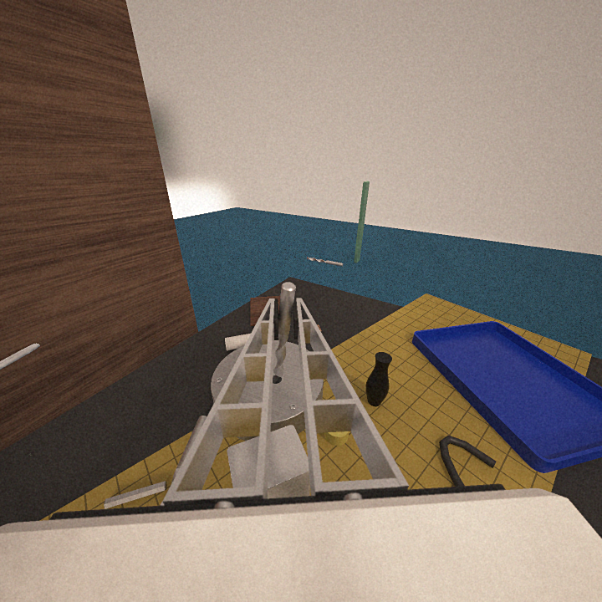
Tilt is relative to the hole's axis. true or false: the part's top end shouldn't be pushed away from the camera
false
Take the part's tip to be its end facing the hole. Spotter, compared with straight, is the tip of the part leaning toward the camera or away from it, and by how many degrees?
Away from the camera, 10°
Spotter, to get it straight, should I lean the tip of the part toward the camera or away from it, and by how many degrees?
Toward the camera, 10°
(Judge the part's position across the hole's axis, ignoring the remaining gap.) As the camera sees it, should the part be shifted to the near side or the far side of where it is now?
the far side
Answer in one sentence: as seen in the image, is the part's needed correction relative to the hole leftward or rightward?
Its needed correction is leftward.
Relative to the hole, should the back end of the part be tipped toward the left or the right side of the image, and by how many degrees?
Toward the left side, 6 degrees
